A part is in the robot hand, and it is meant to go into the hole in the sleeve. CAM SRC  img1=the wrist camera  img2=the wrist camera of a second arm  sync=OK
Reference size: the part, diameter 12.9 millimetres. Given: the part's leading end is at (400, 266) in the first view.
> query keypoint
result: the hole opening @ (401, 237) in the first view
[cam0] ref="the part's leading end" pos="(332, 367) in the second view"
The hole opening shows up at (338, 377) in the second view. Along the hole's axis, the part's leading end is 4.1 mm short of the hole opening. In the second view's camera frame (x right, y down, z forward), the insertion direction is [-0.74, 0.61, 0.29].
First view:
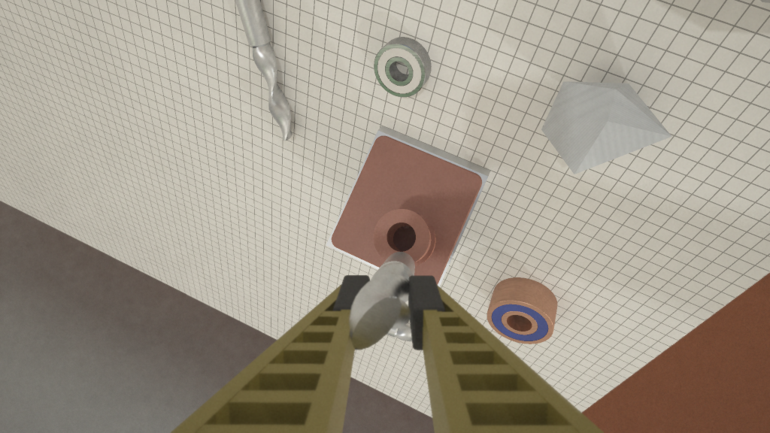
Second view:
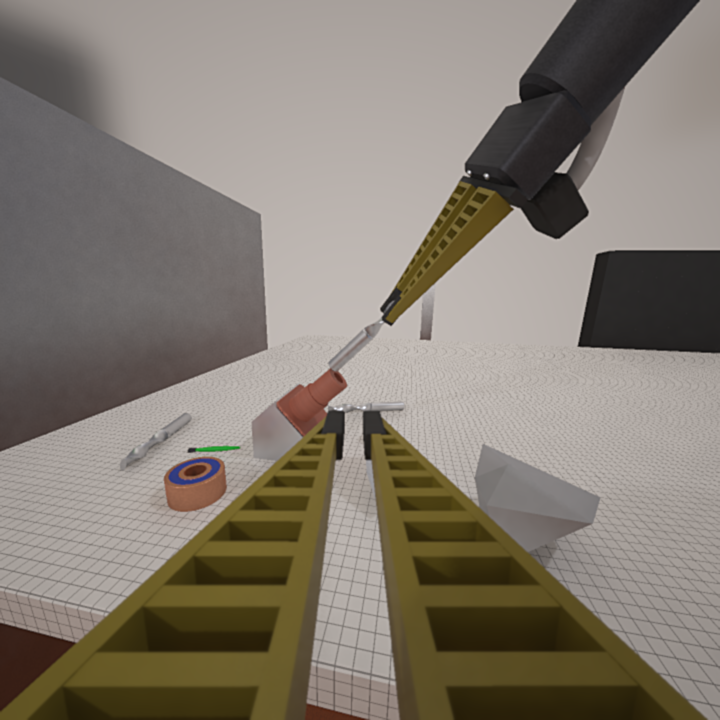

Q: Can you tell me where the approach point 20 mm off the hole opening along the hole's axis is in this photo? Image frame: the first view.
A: (396, 235)
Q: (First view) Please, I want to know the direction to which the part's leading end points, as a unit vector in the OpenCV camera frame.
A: [0.06, 0.02, 1.00]
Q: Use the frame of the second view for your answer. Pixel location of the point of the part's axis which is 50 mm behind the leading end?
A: (369, 332)
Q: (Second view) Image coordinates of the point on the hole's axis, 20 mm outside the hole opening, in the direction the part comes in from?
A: (353, 365)
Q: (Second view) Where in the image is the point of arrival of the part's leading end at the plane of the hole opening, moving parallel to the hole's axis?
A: (329, 369)
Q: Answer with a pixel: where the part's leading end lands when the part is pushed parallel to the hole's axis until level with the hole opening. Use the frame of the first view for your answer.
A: (401, 265)
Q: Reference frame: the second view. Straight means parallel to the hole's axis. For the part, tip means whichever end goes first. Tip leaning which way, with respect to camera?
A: Away from the camera.
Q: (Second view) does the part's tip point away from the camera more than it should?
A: yes
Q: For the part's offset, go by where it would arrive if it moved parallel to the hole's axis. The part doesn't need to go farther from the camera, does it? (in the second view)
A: Yes, it does.
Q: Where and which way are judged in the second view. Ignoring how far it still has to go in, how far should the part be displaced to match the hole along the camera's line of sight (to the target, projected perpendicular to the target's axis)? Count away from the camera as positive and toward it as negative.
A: +6 mm
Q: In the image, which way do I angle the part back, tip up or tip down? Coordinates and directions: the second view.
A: Tip up
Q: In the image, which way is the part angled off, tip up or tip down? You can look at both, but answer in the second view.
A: Tip down
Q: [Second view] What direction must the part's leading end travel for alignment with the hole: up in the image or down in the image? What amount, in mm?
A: down, 12 mm
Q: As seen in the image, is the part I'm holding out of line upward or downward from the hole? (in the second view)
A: upward
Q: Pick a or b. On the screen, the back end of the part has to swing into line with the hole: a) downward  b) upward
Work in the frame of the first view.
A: b
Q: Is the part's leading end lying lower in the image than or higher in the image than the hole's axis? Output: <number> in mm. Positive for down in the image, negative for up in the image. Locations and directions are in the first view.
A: 13
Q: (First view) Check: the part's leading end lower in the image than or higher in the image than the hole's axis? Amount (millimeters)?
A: lower, 13 mm
